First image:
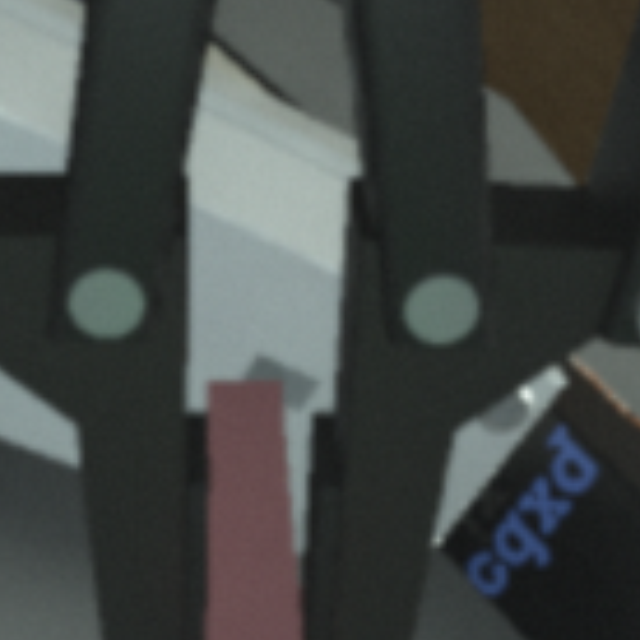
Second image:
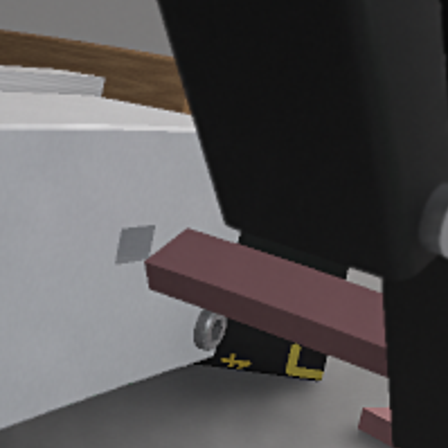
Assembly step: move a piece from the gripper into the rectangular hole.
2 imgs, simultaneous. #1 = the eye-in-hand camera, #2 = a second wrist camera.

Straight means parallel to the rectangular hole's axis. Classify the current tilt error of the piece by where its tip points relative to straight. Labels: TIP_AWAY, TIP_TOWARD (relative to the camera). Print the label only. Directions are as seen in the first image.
TIP_AWAY
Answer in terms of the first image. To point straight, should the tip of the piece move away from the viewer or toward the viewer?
toward
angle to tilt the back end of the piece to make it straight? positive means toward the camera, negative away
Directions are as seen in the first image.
-6°
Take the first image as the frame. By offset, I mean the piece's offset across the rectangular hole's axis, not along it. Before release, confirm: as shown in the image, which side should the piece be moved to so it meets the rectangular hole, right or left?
Right
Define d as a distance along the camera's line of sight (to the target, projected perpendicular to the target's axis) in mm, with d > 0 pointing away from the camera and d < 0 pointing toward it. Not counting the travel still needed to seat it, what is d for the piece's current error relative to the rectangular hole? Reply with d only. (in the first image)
-5.3
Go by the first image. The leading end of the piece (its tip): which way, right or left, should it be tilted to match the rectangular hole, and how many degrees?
Left, 7°
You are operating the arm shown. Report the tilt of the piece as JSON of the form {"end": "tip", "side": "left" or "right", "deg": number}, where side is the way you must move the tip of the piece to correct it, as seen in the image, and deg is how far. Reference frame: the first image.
{"end": "tip", "side": "left", "deg": 7}
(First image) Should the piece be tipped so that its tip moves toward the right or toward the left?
Its tip should move toward the left.
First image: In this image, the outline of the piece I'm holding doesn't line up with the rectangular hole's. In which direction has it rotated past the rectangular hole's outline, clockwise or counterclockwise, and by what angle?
Counterclockwise, 30°.
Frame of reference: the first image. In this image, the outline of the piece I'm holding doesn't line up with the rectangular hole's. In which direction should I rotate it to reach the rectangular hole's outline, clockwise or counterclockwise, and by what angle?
Clockwise, 30°.
